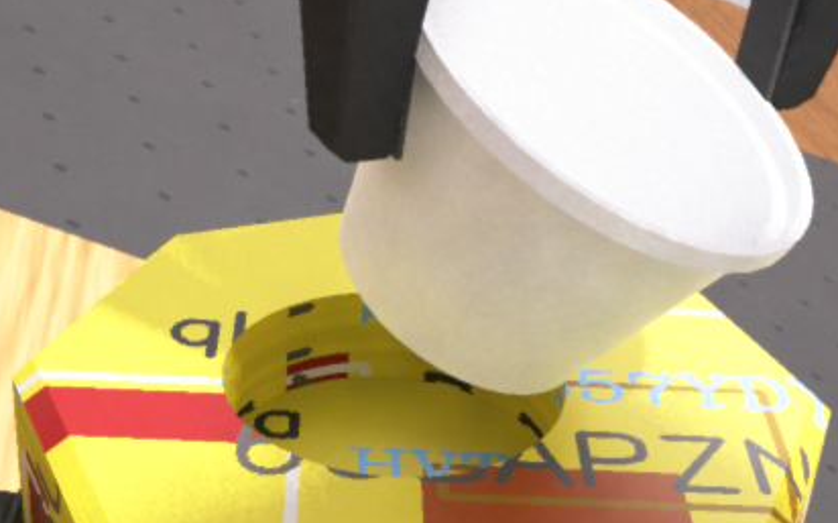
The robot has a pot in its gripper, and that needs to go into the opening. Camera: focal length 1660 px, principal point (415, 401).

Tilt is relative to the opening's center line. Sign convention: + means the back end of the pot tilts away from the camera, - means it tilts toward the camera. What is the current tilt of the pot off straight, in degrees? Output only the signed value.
-9

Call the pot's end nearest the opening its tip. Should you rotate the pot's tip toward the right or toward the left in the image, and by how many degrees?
Toward the right, 26°

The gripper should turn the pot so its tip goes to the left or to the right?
So the tip goes to the right.

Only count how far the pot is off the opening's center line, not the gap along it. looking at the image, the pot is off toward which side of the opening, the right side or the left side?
the right side

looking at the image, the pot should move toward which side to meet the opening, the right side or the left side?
the left side

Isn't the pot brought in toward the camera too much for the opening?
No
